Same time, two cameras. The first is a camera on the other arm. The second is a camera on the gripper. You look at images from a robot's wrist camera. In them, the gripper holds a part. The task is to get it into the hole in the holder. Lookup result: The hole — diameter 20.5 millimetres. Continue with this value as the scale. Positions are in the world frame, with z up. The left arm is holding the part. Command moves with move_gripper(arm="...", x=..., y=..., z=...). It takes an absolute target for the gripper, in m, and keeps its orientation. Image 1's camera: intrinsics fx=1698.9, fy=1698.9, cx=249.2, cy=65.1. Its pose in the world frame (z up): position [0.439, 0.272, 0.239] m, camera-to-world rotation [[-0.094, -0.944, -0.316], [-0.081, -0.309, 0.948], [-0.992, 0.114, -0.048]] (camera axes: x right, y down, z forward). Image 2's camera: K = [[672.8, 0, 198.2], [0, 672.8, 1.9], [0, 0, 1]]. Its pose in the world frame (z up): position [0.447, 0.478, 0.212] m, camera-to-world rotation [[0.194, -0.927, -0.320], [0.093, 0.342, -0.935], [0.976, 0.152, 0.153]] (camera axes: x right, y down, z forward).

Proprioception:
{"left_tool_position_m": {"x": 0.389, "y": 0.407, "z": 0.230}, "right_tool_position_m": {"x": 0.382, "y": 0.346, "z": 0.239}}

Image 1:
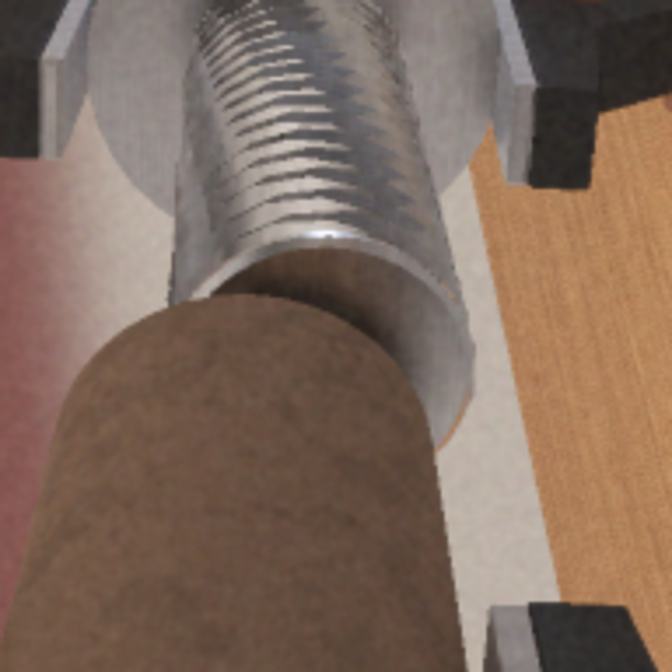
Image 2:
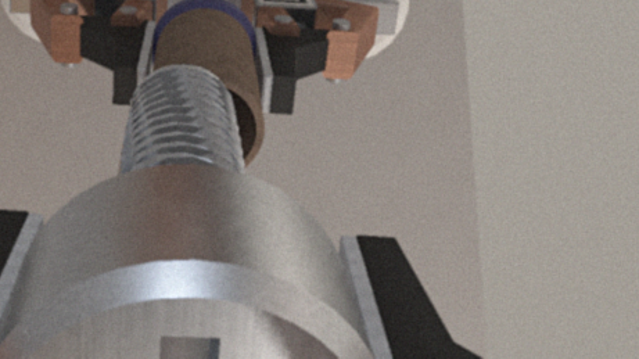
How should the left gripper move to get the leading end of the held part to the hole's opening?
move_gripper(arm="left", x=0.384, y=0.406, z=0.235)
